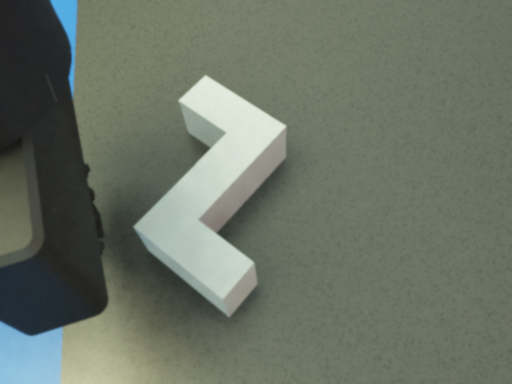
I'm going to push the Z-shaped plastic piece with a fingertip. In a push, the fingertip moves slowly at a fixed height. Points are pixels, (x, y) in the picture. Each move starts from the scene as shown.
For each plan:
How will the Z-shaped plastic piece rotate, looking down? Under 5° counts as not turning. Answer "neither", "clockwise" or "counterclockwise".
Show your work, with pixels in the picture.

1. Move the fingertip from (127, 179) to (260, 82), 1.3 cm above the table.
Center of mass: (216, 188)
Looking along the push, its line passes 3.9 cm left of the center of mass.
Pushing on the left turns it clockwise.
Answer: clockwise

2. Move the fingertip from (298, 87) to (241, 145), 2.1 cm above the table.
Center of mass: (216, 188)
Looking along the push, its line passes 0.4 cm right of the center of mass.
That leaves almost no lever to turn it.
Answer: neither
